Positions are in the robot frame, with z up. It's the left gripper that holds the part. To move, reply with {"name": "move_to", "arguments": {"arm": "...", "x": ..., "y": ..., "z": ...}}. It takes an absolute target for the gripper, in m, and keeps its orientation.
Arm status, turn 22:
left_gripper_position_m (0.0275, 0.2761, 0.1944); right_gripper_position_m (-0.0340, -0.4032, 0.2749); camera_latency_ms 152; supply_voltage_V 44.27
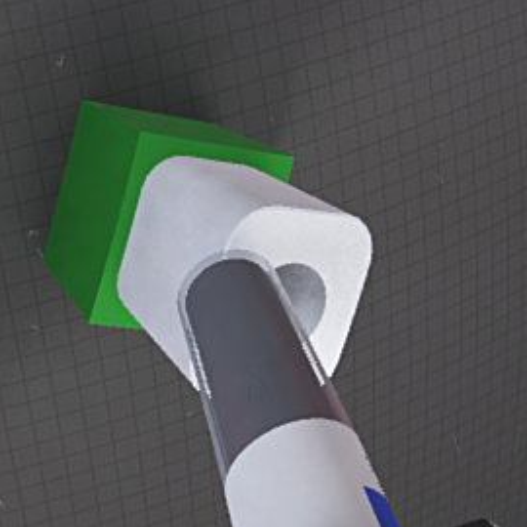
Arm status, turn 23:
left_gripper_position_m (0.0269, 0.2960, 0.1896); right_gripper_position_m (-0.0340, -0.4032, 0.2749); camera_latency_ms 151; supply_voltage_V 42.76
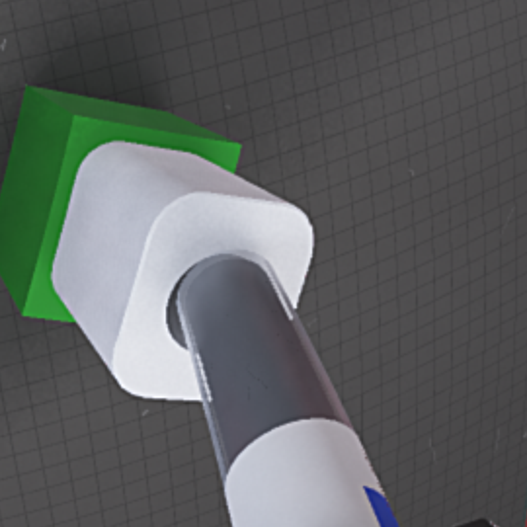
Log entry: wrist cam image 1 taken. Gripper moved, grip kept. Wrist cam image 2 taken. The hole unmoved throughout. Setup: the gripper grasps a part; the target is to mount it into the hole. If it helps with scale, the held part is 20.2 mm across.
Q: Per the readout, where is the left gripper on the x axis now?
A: 0.0269 m
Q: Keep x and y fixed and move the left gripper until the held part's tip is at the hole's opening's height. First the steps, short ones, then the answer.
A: Now at (0.0269, 0.2960, 0.1896)
Move by (0.0000, 0.0000, -0.0040)
x: 0.0269 + 0.0000 = 0.0269
y: 0.2960 + 0.0000 = 0.2960
z: 0.1896 - 0.0040 = 0.1856
Answer: {"name": "move_to", "arguments": {"arm": "left", "x": 0.0269, "y": 0.2960, "z": 0.1856}}
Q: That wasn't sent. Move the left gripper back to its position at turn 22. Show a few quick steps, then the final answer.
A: Now at (0.0269, 0.2960, 0.1896)
Move by (0.0006, -0.0199, 0.0048)
x: 0.0269 + 0.0006 = 0.0275
y: 0.2960 - 0.0199 = 0.2761
z: 0.1896 + 0.0048 = 0.1944
Answer: {"name": "move_to", "arguments": {"arm": "left", "x": 0.0275, "y": 0.2761, "z": 0.1944}}
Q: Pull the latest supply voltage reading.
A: 42.76 V
